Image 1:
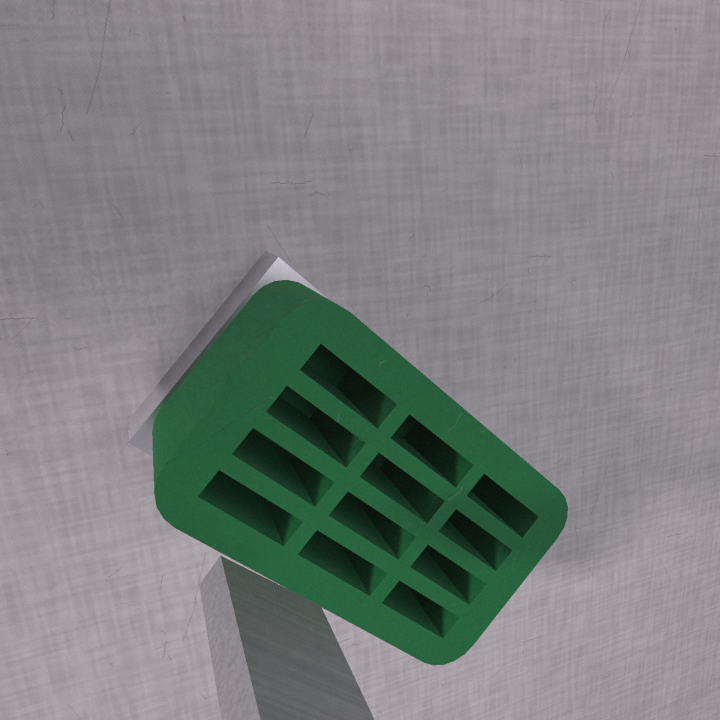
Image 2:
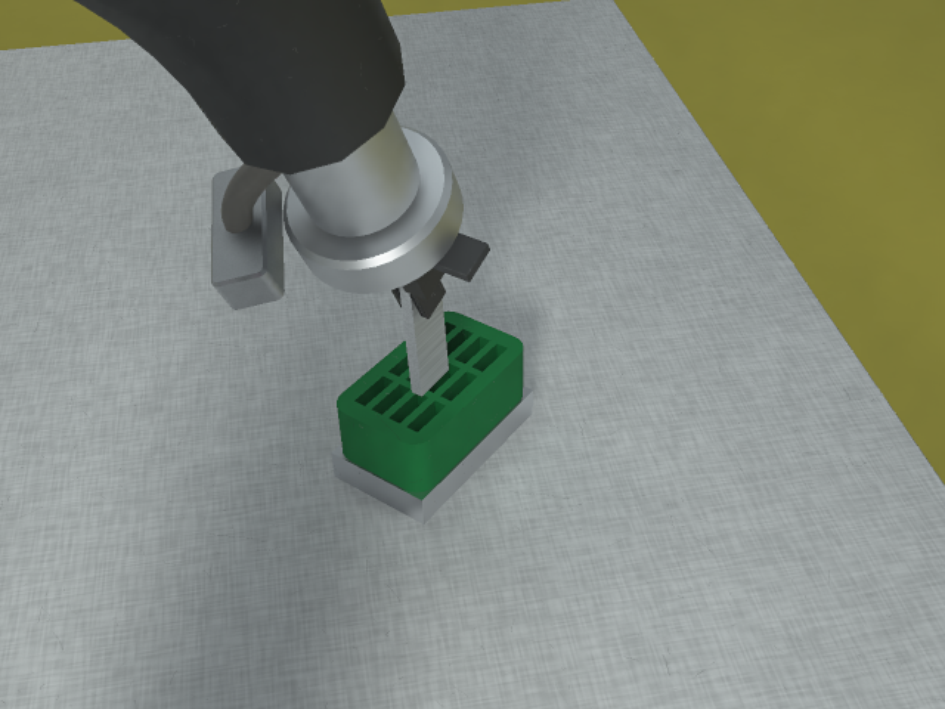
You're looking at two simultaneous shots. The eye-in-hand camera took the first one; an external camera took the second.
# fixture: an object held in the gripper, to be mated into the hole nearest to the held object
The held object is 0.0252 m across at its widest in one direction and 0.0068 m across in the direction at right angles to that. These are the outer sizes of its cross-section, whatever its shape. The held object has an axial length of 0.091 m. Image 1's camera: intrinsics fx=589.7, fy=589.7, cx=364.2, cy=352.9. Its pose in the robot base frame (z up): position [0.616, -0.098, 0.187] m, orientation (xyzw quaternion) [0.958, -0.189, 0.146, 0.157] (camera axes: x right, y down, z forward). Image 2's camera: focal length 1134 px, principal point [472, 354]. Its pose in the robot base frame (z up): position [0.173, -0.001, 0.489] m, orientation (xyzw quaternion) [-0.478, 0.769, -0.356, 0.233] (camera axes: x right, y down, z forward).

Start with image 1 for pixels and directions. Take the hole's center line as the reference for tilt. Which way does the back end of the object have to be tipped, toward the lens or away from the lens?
Away from the lens

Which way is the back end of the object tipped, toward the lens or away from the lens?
Toward the lens

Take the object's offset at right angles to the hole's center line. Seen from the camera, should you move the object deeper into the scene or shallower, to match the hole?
Shallower

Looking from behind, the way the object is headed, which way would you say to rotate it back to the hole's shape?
Clockwise.

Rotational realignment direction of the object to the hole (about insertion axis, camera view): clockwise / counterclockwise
clockwise

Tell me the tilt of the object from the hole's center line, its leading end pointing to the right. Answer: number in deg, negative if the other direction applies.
-1

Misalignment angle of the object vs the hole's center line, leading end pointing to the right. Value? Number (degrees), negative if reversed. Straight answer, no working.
-1
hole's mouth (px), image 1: [252, 509]
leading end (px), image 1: [262, 595]
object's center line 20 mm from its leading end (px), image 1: [285, 664]
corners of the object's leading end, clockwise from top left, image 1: [220, 554], [320, 605], [301, 632], [199, 584]
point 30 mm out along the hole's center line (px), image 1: [277, 583]
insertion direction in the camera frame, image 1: [-0.34, -0.25, 0.91]
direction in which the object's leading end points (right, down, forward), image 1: [-0.35, -0.21, 0.91]
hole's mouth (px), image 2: [426, 416]
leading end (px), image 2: [430, 381]
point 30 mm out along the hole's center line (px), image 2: [424, 375]
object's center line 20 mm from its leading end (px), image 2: [427, 352]
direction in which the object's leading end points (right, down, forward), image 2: [0.06, 0.77, 0.63]
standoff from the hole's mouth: 28.1 mm
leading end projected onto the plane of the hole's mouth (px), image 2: [432, 419]
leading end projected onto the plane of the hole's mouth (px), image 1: [241, 523]

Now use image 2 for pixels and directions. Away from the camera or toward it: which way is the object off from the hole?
toward

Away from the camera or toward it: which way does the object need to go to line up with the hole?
away
